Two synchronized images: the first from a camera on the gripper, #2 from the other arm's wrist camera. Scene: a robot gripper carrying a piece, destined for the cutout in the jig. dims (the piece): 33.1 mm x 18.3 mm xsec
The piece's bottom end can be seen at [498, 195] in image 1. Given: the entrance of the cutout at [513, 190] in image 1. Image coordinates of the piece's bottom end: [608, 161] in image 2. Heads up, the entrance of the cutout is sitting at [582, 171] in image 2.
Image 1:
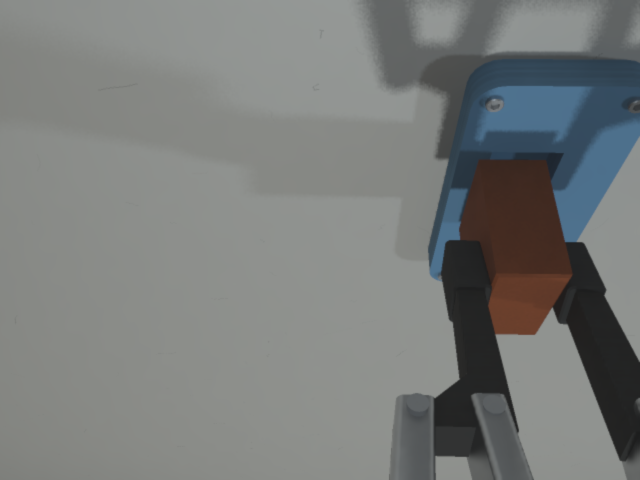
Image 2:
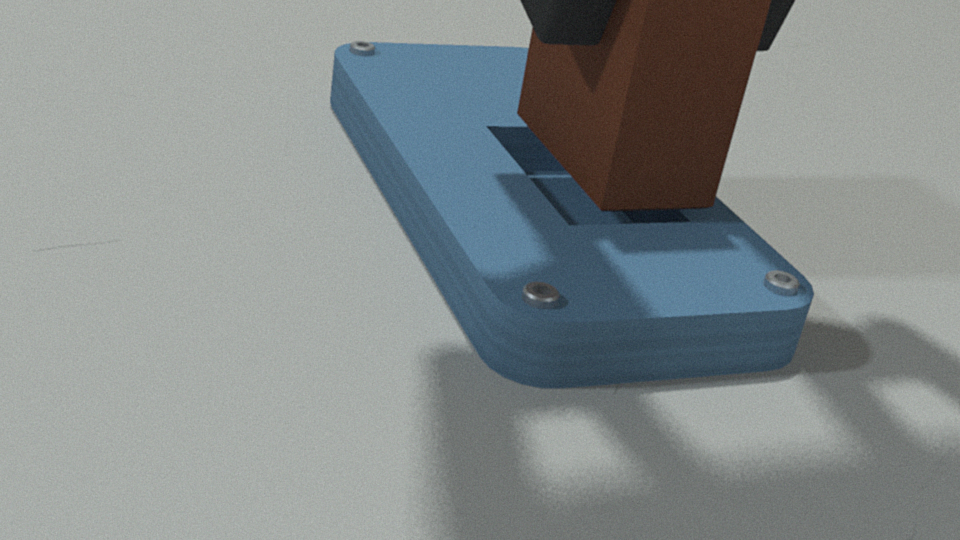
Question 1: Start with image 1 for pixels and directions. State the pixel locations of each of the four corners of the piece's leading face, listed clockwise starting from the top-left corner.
[480, 159], [542, 159], [514, 226], [461, 225]

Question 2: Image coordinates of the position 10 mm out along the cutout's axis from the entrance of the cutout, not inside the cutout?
[517, 218]

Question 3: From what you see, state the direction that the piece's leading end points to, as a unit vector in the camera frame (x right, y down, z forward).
[0.03, -0.83, 0.56]

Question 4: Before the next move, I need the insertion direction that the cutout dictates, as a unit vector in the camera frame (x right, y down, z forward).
[0.03, -0.84, 0.54]

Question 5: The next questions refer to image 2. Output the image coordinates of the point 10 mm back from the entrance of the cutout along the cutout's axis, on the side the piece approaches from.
[595, 110]

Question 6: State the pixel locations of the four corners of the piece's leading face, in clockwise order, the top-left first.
[521, 119], [614, 119], [705, 208], [601, 211]

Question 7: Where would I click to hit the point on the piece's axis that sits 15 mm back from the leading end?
[629, 70]

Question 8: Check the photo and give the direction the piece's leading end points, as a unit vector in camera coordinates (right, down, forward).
[-0.15, 0.86, 0.49]

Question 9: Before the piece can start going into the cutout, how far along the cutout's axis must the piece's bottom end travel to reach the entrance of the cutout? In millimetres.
1.5 mm

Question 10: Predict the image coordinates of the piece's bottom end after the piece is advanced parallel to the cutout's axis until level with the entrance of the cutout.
[606, 170]

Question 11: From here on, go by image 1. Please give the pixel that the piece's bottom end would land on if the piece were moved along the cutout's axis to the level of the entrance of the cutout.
[498, 191]

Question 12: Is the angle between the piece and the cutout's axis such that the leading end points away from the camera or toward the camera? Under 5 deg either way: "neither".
neither

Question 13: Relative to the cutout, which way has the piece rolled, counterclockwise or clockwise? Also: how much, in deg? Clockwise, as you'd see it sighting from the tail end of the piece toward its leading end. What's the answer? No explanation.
0 deg

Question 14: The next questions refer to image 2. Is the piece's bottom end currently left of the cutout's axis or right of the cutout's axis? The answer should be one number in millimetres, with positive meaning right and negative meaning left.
3.6

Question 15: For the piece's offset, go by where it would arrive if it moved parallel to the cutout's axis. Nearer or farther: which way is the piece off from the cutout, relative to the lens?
Farther

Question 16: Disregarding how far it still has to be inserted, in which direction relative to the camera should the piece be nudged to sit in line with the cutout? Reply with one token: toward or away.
toward
